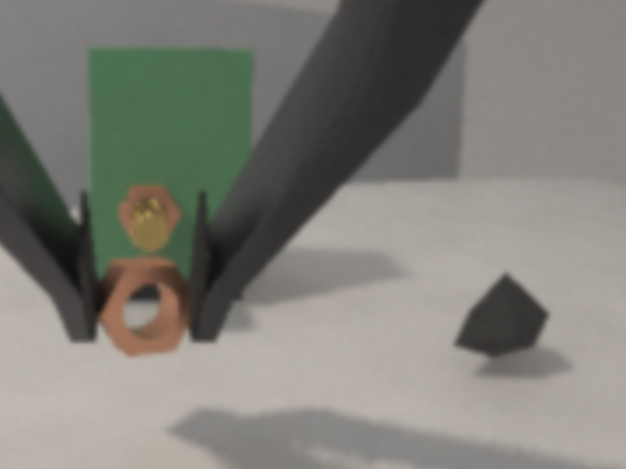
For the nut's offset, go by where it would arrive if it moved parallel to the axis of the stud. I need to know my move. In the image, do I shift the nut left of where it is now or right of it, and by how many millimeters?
Right of it, 4 mm
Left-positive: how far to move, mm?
-4 mm
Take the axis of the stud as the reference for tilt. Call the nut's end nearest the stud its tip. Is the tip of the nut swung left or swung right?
It's swung left.
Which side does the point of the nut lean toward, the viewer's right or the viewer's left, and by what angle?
The viewer's left, 20°
